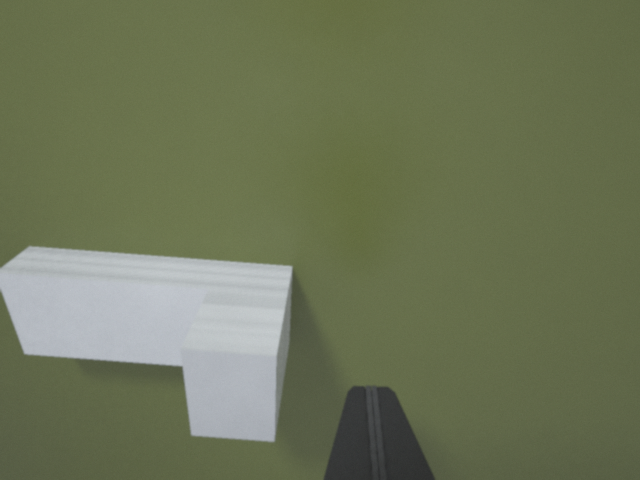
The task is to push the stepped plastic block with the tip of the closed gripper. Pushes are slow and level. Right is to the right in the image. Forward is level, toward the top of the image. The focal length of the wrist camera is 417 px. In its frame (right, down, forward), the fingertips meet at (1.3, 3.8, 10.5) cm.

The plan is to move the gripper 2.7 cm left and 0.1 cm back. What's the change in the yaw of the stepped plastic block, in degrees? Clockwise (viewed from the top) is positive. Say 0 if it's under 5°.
0

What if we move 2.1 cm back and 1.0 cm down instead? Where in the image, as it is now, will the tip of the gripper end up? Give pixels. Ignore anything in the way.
(364, 415)

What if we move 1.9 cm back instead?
(366, 439)
